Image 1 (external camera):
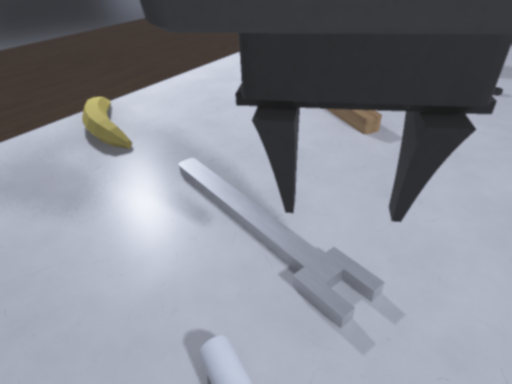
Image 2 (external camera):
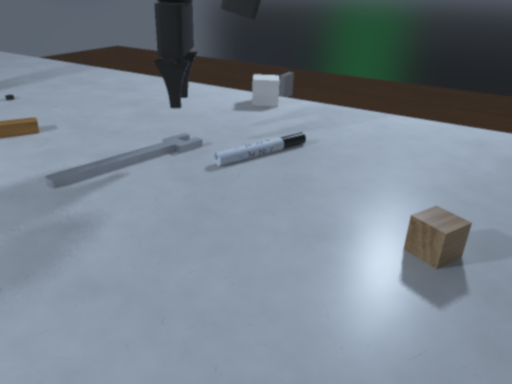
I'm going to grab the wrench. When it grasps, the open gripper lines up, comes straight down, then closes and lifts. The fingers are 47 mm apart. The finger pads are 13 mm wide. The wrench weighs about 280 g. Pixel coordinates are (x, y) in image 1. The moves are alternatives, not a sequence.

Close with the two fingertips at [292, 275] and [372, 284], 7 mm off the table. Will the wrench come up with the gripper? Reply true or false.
false

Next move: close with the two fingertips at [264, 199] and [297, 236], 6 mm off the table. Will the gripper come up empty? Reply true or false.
true

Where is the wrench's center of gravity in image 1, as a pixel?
[261, 224]
